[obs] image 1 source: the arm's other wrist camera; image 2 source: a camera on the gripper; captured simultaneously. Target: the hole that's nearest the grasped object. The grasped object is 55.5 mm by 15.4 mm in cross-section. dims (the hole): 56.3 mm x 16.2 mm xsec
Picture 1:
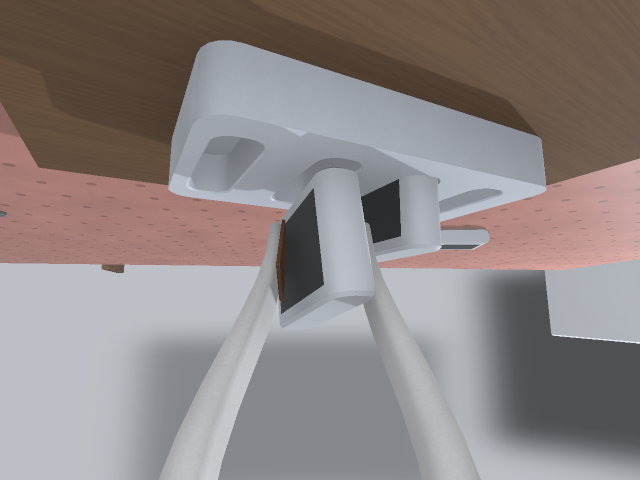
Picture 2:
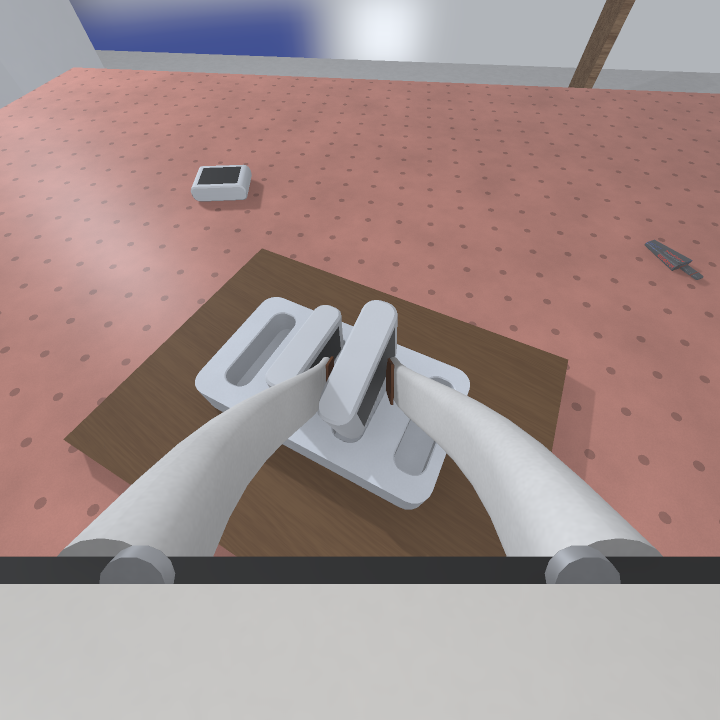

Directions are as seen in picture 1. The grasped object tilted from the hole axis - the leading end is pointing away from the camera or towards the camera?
Away
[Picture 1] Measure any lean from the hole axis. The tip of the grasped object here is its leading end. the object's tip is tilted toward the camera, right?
no
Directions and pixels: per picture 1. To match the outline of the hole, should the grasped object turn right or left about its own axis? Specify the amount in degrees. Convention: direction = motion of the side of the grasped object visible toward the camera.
3° right
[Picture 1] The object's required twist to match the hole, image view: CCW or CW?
CW
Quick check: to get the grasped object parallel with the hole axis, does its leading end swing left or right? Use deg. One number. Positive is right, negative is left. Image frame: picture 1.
5
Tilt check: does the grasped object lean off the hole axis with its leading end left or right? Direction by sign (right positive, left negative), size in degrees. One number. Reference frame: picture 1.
-5
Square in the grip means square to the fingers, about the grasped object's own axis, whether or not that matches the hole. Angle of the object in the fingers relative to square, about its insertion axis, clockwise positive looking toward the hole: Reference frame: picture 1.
+24°
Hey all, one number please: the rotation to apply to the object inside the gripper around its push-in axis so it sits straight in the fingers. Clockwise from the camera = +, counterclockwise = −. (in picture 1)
-24°
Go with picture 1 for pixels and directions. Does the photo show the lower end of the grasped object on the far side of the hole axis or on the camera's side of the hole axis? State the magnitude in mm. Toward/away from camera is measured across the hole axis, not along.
0 mm
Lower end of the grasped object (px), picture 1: (310, 204)
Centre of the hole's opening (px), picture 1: (311, 185)
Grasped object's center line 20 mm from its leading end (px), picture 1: (315, 252)
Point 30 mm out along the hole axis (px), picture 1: (310, 261)
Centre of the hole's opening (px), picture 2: (366, 394)
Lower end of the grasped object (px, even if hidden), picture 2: (366, 387)
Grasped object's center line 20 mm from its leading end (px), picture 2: (363, 375)
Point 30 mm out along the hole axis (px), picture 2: (367, 365)
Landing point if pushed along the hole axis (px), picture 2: (366, 393)
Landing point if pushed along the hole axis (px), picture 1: (310, 185)
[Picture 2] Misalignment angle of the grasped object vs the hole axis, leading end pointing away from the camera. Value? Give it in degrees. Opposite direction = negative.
12
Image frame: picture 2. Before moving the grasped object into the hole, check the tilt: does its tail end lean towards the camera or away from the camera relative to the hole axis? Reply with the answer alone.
Towards
